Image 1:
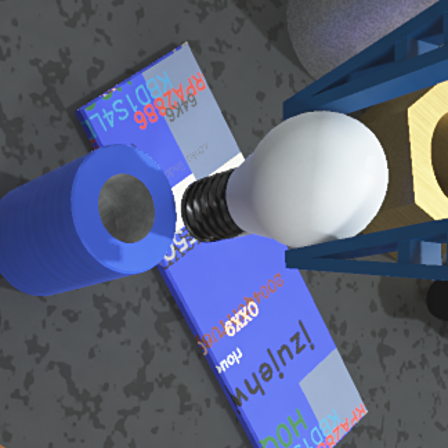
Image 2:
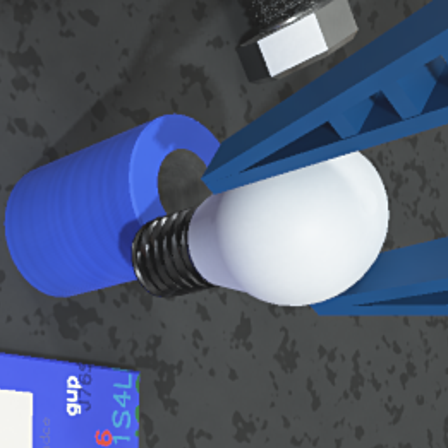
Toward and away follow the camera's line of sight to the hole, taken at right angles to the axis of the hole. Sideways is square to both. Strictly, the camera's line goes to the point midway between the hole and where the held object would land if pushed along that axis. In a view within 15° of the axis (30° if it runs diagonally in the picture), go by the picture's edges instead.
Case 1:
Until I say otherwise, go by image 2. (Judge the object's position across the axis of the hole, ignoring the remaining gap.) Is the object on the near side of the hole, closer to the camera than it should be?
Yes

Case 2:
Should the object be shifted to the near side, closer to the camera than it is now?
No

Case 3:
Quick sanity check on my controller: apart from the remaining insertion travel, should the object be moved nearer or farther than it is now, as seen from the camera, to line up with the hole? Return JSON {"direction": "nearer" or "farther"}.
{"direction": "farther"}

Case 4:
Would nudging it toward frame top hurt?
No

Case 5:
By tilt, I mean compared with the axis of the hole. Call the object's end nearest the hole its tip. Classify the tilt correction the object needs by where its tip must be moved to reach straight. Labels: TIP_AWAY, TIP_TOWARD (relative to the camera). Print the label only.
TIP_TOWARD

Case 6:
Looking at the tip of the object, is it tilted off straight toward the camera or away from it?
Away

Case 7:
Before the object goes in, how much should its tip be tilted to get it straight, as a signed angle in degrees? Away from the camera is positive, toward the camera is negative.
-2°
